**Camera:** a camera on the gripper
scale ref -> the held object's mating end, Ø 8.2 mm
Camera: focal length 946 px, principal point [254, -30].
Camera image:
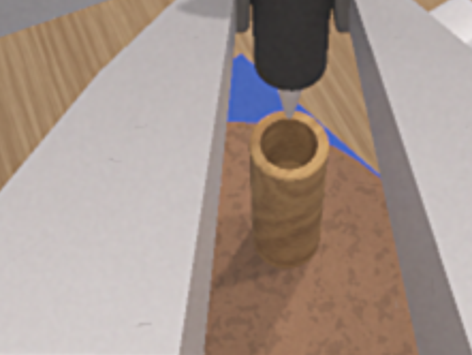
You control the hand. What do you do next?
It's lined up and straight, so slide it straight in.

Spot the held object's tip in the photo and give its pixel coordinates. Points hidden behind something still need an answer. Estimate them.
[289, 115]

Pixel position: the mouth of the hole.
[289, 143]

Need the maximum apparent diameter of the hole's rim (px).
58 px

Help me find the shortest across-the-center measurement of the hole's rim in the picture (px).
51 px

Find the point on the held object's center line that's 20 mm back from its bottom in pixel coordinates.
[290, 61]

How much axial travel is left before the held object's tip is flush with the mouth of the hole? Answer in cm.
1.0 cm

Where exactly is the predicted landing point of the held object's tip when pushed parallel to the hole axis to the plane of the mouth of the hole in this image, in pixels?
[288, 138]

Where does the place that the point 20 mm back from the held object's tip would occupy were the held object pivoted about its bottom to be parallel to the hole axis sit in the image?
[291, 61]
